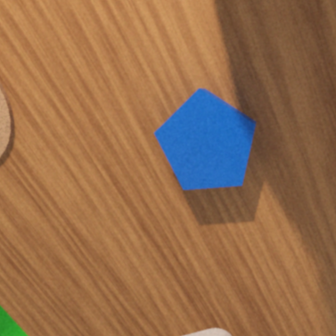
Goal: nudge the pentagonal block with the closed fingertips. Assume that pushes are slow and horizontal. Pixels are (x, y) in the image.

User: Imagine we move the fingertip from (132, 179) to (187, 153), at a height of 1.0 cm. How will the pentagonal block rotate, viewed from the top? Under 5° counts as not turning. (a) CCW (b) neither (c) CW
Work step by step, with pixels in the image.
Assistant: In the image, it goes mostly right.
The center of mass is at (209, 143).
The push's line passes through the center of mass.
Pushing right, through the center of mass, slides it with almost no turn.
Answer: b
